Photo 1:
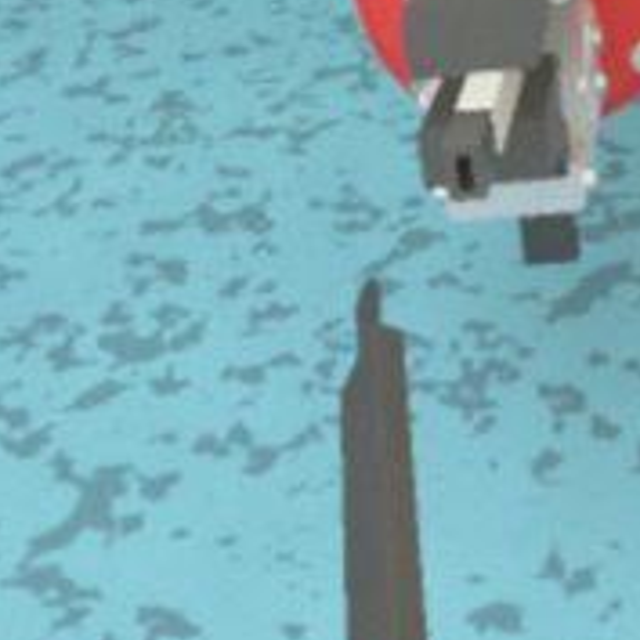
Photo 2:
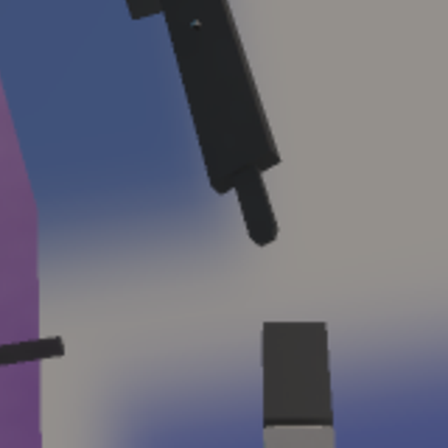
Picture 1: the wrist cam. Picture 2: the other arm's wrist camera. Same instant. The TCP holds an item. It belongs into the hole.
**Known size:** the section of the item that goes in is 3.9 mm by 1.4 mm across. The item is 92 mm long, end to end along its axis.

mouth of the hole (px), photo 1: (464, 173)
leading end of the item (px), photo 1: (366, 286)
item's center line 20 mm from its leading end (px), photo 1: (373, 412)
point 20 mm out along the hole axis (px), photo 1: (441, 241)
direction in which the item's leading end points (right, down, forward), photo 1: [-0.01, -0.63, 0.78]
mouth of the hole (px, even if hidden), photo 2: (293, 335)
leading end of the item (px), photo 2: (266, 242)
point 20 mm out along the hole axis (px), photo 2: (289, 218)
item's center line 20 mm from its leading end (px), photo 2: (234, 135)
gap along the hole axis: 24 mm
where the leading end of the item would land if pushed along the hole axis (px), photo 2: (269, 382)
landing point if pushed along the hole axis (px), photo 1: (402, 200)

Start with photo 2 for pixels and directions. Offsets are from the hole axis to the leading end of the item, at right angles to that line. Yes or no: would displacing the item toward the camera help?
Yes

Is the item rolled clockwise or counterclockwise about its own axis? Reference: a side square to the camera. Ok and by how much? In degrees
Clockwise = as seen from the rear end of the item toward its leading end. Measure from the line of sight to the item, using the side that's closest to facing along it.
Unclear from this view: somewhere between 30° clockwise and 2° clockwise. A closer look or another angle would help.

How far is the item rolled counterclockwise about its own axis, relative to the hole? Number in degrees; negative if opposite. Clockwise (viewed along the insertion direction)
-31

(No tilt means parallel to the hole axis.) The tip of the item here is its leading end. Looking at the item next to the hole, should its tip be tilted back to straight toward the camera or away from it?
Its tip should be tilted back toward the camera.

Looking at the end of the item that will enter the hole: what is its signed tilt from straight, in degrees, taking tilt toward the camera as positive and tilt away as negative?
-11°

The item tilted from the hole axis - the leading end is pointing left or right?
right

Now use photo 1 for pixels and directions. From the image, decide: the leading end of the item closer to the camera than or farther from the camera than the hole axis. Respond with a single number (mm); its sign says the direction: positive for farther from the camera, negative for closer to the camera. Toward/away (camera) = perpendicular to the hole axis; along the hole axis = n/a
6

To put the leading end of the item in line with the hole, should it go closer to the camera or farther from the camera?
closer

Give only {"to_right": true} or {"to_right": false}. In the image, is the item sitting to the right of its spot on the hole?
{"to_right": false}

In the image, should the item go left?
No

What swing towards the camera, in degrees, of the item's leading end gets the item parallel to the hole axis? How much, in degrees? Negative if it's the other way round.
-7

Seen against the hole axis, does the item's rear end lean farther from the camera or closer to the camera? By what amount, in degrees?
7° farther
